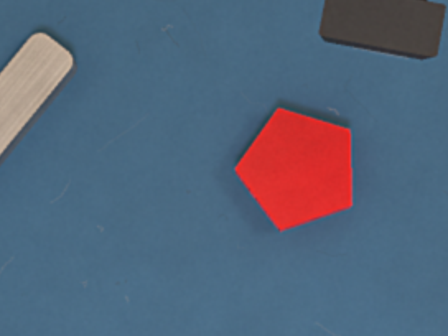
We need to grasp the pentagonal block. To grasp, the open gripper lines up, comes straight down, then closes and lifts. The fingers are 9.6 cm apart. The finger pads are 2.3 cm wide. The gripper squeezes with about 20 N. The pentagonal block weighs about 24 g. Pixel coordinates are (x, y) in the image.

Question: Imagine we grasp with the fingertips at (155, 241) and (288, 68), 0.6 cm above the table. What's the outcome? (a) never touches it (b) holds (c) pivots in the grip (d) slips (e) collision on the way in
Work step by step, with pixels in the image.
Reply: Way in: clear.
The fingers overlap it by 0.8 cm from their tips.
They meet a corner or a slope.
That's too steep for friction to hold.
Answer: d
